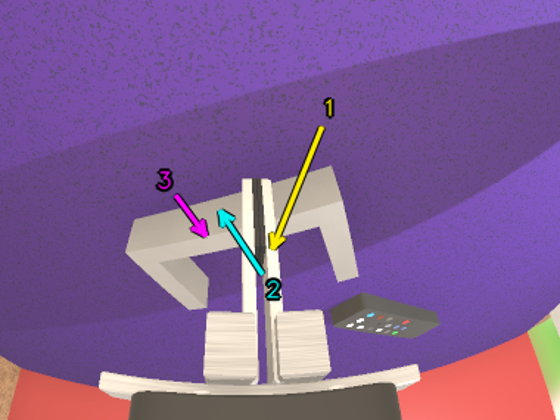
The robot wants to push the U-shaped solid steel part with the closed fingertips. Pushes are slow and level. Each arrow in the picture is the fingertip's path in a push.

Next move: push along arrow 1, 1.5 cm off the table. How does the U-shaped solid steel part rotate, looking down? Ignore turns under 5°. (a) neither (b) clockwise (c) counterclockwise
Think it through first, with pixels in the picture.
The push goes from (321, 128) to (273, 247).
In the picture, it goes mostly down.
The center of mass is at (242, 242).
The push's line passes right of the center of mass.
Pushing down, right of the center of mass, turns it clockwise.
Answer: b
